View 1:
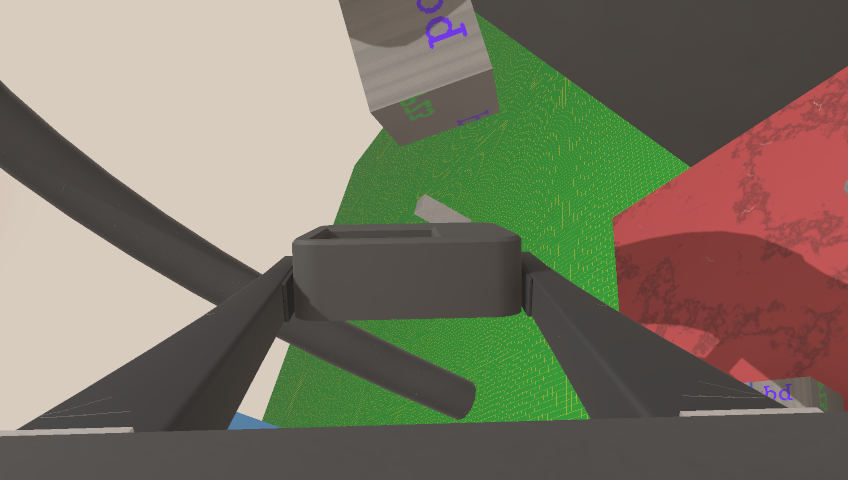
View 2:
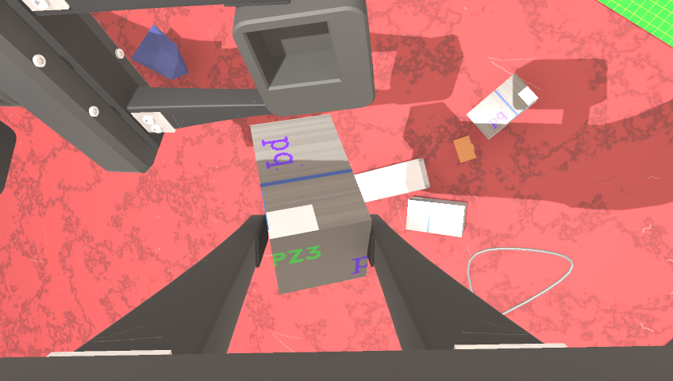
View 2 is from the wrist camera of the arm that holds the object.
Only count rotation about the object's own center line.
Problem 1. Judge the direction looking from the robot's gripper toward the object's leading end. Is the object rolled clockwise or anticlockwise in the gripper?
Anticlockwise
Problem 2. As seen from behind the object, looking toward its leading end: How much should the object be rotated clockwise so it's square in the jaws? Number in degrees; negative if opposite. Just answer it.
2
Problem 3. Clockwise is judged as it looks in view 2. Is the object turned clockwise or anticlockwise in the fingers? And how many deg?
2° anticlockwise
